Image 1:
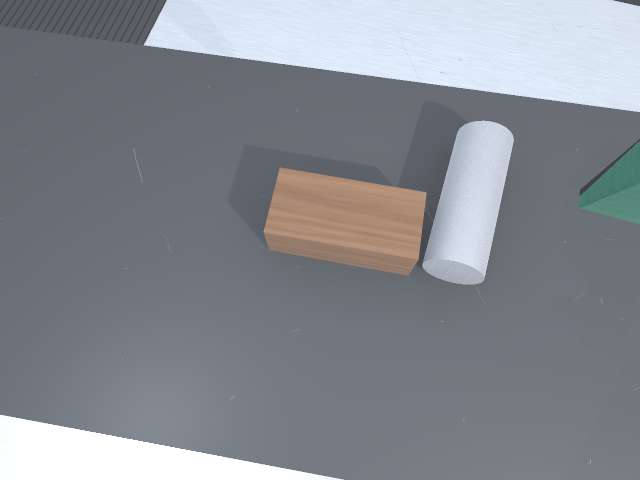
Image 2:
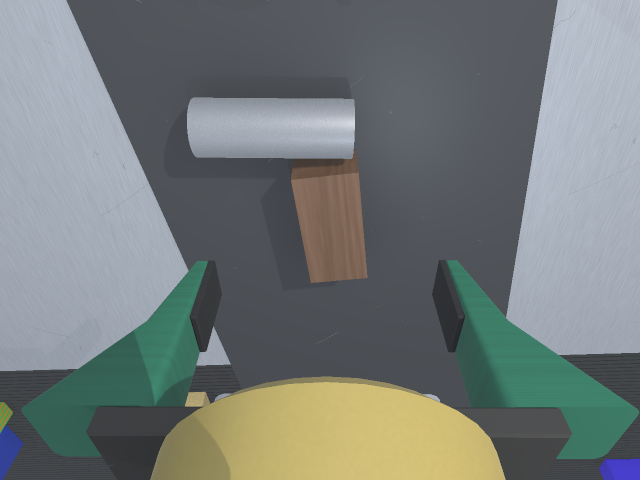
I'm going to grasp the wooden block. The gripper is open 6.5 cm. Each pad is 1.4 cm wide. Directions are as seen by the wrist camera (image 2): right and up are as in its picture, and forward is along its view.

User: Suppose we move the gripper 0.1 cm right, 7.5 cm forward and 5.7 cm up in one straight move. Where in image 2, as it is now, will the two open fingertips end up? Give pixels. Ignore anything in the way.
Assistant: (258, 143) and (394, 142)

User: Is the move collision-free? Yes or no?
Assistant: Yes
